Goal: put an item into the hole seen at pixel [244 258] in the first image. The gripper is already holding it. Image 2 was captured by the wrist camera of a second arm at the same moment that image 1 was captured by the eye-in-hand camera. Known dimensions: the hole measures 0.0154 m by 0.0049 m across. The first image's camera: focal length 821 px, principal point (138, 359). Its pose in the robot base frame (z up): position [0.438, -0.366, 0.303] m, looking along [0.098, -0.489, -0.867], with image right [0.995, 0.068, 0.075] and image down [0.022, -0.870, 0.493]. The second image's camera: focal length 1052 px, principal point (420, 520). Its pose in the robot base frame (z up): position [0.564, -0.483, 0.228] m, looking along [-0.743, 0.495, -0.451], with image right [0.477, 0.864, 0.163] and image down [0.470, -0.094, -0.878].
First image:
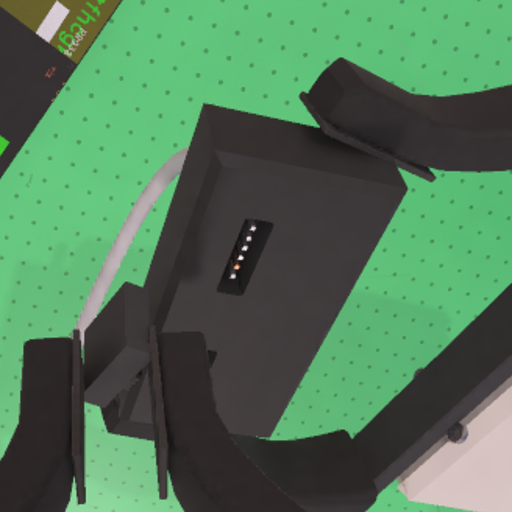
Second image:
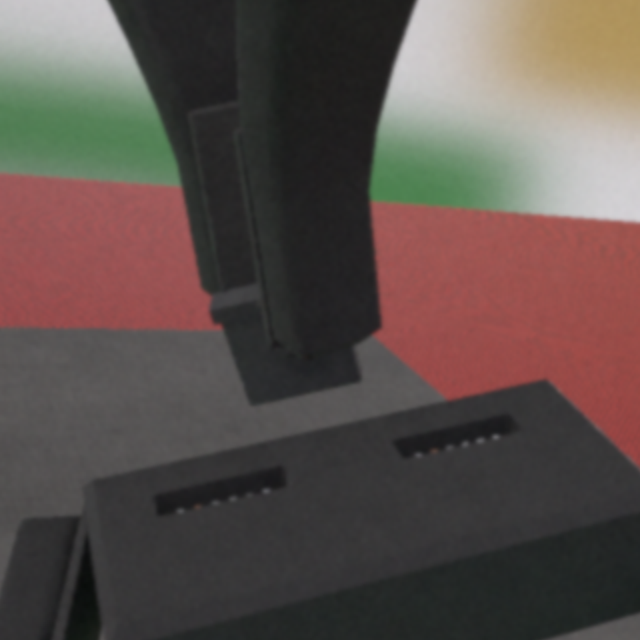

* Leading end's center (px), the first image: (115, 310)
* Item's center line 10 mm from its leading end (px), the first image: (115, 357)
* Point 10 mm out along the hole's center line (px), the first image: (253, 298)
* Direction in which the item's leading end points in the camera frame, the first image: [-0.01, -0.80, 0.61]
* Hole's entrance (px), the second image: (457, 435)
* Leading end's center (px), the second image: (306, 387)
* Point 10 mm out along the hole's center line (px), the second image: (453, 360)
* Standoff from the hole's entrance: 1.3 mm
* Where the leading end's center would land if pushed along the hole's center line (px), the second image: (307, 395)
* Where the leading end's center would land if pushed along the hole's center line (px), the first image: (115, 305)
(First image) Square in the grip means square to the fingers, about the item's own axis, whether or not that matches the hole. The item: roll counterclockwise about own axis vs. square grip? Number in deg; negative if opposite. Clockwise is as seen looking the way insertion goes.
-30
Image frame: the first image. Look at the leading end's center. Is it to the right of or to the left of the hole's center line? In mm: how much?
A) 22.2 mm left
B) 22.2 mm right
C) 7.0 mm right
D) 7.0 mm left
A
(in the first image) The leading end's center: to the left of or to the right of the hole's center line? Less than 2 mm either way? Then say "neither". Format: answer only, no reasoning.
Left
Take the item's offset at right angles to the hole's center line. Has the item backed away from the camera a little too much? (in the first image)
Yes
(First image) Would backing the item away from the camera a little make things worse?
Yes
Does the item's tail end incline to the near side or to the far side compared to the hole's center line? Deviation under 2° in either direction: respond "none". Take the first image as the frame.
Far side
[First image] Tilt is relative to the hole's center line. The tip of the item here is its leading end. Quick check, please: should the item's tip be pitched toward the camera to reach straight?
No
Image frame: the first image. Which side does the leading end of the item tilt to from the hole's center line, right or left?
Right
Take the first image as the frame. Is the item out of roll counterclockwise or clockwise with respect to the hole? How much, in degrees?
15° clockwise
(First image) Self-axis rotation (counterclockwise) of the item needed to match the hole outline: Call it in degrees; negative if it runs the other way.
15
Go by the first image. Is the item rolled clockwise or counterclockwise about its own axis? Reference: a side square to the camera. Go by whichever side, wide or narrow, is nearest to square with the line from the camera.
Clockwise
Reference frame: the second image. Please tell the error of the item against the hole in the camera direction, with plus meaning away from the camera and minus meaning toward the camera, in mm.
+14.2 mm
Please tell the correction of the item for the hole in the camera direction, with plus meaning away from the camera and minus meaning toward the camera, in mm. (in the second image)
-14.2 mm
